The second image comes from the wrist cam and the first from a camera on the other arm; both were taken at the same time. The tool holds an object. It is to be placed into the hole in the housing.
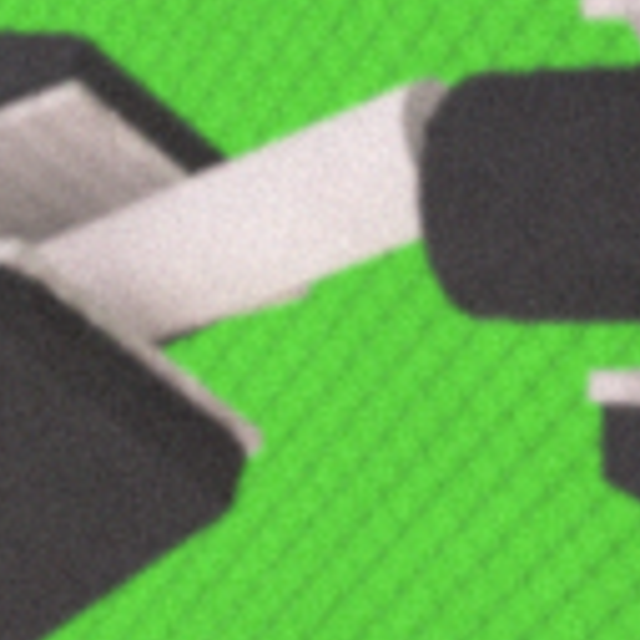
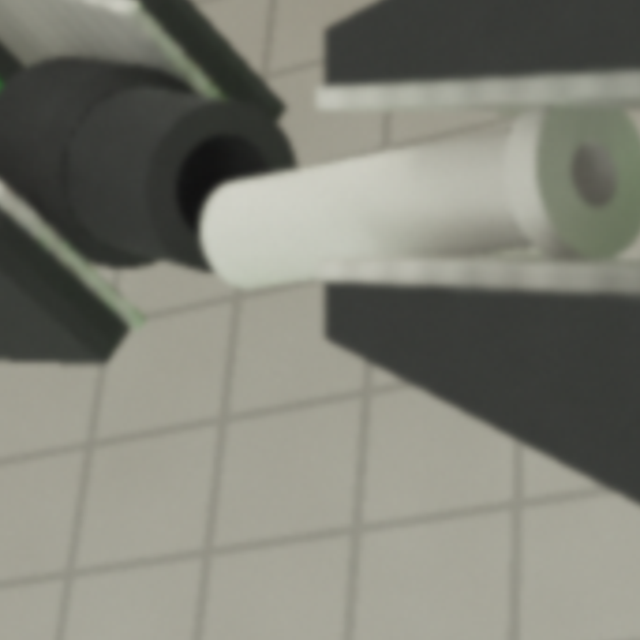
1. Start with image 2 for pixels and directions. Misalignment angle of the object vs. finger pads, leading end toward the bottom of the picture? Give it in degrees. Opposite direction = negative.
7
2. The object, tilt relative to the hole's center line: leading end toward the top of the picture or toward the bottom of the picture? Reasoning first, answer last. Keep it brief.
Leading end at x=243, y=235
20 mm back along its center line: x=489, y=192
If it were straight, that would be at x=434, y=282
The difference has a component of 100.4 px toward the top of the picture
At about 18.8 px/mm, that's 100.4 / 18.8 = 5.3 mm
Its rear end leans asin(5.3 / 20) = 15° that way, so its leading end points toward the bottom of the picture
Answer: Down
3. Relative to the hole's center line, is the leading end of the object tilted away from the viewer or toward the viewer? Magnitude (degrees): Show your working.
Leading end at x=243, y=235
20 mm back along its center line: x=489, y=192
If it were straight, that would be at x=434, y=282
The difference has a component of 43.1 px away from the viewer
At about 15.61 px/mm, that's 43.1 / 15.61 = 2.8 mm
Its rear end leans asin(2.8 / 20) = 8° that way, so its leading end points toward the viewer
Answer: Toward, 8°
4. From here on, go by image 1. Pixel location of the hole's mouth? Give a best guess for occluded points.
x=488, y=196
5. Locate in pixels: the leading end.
x=448, y=147
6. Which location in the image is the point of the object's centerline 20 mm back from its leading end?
x=121, y=282
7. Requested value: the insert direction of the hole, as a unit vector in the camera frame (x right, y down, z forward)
[0.73, -0.01, -0.68]
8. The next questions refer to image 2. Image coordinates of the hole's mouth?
x=223, y=187
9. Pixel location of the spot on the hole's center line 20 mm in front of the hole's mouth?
x=408, y=226
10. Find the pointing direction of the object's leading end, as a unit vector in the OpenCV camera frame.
[-0.53, 0.11, 0.84]
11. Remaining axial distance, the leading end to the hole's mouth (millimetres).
3.0 mm
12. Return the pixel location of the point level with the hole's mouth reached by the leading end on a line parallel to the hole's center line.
x=219, y=229
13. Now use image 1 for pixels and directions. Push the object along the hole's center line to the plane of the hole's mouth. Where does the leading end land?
x=505, y=145
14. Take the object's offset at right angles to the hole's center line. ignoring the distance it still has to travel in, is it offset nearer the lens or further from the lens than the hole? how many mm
further from the lens, 1.4 mm
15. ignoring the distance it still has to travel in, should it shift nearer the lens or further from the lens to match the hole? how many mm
nearer the lens, 1.4 mm
